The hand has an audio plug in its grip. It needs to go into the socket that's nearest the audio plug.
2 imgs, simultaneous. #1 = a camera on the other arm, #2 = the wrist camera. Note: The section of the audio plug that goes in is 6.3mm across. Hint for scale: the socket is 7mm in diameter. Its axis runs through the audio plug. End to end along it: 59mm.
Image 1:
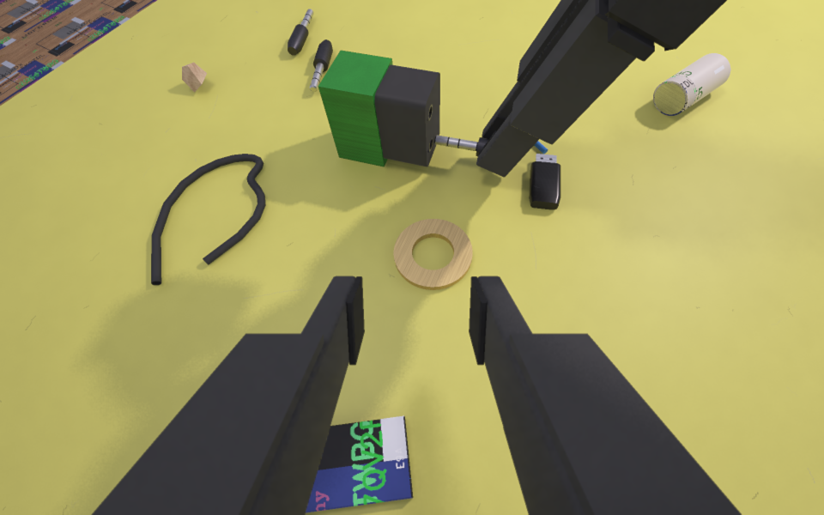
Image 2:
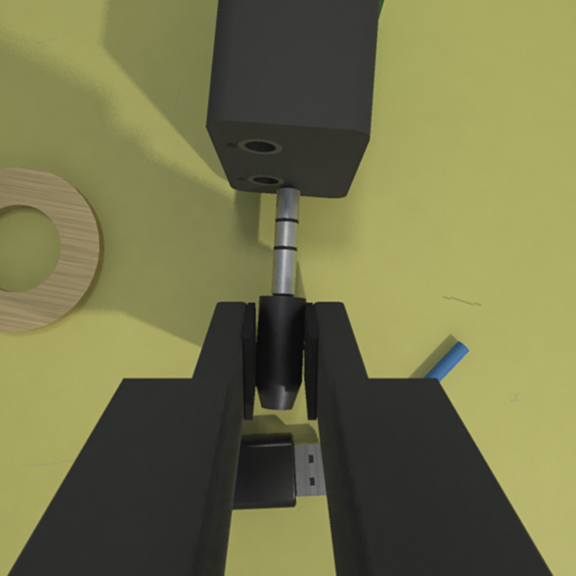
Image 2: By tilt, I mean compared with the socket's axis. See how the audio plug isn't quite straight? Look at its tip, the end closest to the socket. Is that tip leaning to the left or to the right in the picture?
Left
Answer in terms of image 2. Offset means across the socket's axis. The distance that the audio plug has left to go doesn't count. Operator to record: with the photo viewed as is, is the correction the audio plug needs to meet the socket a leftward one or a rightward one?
Leftward
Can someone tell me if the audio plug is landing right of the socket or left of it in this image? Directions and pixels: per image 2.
It's landing right of it.
